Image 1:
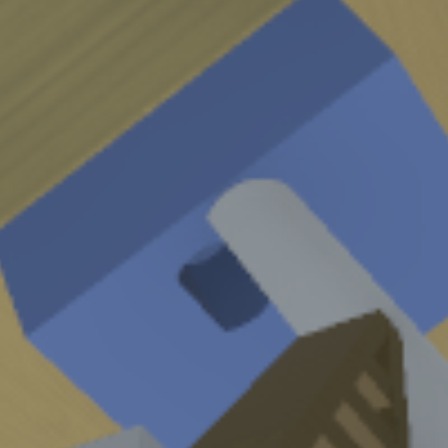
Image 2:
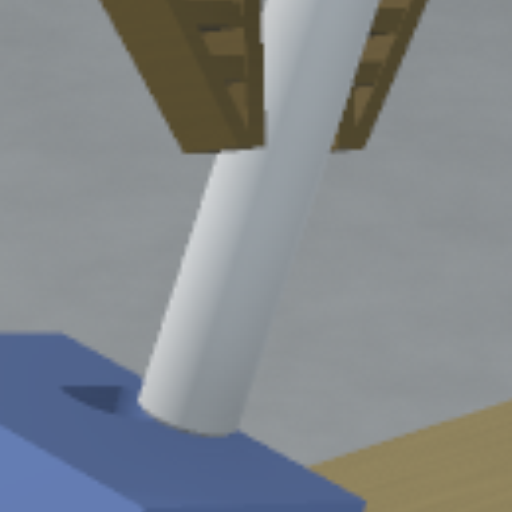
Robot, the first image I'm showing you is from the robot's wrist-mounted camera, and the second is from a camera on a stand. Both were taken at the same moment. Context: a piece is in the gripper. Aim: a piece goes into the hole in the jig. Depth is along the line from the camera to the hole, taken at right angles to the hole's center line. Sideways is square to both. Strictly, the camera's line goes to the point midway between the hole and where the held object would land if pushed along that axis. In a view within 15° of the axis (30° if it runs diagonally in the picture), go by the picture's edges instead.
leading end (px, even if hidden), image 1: [251, 224]
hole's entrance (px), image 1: [226, 286]
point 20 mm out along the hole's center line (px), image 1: [280, 378]
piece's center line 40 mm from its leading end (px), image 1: [406, 412]
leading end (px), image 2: [186, 416]
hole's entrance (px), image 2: [113, 398]
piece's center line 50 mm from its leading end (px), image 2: [310, 37]
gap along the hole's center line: 0.6 mm
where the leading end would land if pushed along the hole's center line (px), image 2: [185, 420]
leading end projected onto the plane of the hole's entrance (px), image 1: [249, 222]

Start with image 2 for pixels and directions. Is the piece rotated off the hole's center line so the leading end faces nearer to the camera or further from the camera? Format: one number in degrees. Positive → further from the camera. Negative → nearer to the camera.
4

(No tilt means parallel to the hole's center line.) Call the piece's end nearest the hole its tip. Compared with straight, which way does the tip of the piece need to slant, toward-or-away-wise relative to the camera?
Toward the camera

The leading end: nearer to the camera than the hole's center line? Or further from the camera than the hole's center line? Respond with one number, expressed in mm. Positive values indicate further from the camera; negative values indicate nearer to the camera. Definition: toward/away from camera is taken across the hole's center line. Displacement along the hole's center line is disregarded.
-0.6

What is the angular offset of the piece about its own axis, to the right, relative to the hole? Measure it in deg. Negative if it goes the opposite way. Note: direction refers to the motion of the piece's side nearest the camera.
0

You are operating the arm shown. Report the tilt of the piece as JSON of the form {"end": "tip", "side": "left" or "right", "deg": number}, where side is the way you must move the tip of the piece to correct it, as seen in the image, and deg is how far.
{"end": "tip", "side": "right", "deg": 2}

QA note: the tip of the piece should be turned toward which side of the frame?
Right
